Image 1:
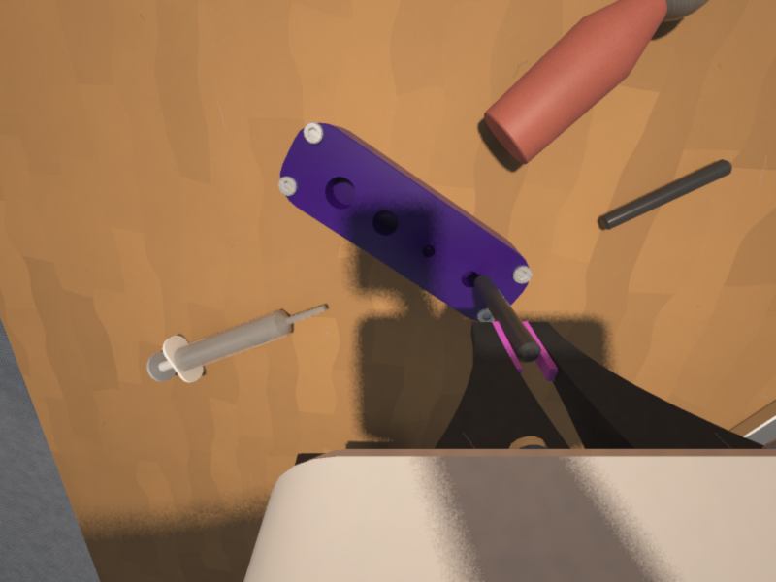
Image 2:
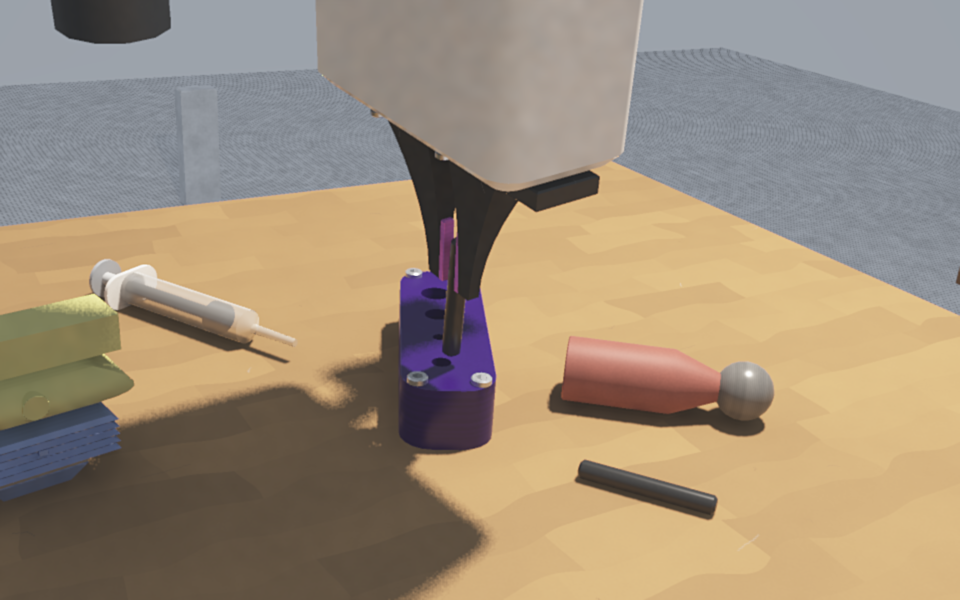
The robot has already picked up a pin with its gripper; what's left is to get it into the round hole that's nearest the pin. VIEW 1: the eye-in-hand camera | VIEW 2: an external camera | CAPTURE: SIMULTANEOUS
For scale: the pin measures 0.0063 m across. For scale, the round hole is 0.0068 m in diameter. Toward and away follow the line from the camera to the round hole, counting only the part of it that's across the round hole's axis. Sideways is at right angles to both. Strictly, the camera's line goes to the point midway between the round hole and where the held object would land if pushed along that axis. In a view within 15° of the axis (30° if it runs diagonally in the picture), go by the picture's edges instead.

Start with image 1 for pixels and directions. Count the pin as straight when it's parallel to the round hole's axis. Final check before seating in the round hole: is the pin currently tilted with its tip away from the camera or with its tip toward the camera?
It is tilted with its tip 8° toward the camera.

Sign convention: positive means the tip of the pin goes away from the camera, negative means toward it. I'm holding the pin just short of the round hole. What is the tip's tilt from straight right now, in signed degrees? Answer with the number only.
-8

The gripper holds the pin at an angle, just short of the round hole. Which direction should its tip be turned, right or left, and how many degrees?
Right, 6 degrees

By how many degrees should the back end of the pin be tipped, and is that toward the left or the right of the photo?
6°, toward the left.

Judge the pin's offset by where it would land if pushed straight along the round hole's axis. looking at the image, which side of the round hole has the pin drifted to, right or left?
right

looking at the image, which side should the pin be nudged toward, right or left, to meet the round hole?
left
